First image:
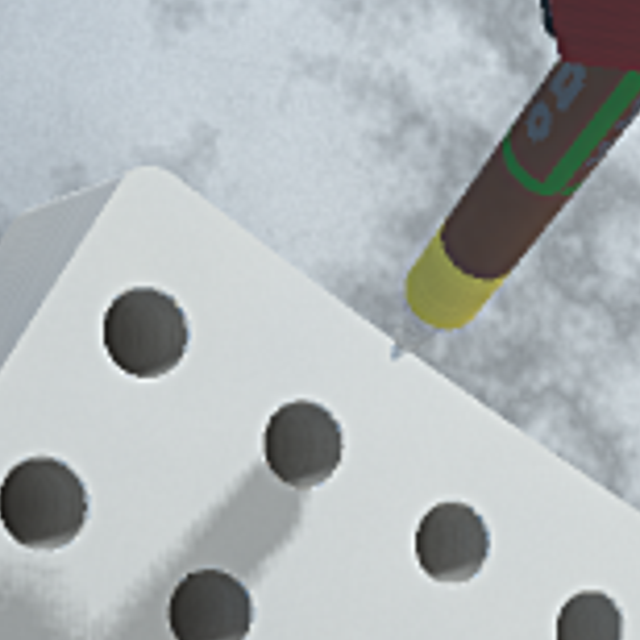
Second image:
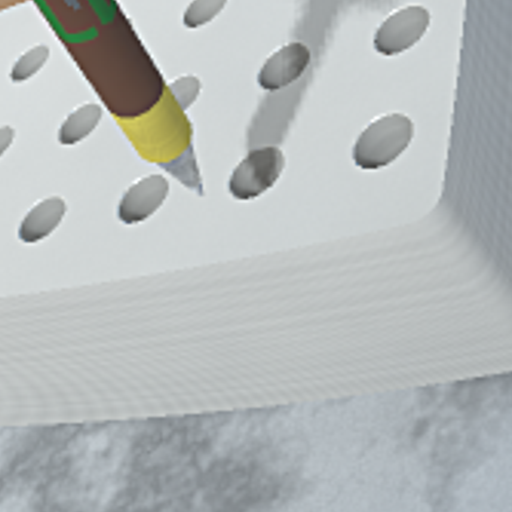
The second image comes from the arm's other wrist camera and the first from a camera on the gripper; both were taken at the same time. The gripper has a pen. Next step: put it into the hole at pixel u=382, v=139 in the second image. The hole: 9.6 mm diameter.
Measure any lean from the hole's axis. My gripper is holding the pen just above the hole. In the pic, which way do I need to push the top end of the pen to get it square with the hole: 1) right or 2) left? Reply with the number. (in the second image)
2
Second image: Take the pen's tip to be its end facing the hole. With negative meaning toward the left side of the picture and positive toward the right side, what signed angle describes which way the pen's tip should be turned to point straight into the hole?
+7°
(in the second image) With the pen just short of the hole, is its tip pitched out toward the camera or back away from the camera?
Back away from the camera
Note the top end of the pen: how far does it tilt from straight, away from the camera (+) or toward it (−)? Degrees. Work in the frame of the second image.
-20°
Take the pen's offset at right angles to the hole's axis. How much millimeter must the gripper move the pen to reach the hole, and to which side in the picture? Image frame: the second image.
24.2 mm to the right
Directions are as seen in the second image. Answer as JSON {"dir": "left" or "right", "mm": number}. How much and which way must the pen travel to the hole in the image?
{"dir": "right", "mm": 24.2}
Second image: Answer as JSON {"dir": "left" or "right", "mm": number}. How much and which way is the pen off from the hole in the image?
{"dir": "left", "mm": 24.2}
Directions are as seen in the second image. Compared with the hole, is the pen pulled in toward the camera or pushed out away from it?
Pushed out
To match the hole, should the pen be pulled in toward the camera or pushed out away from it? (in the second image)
Pulled in
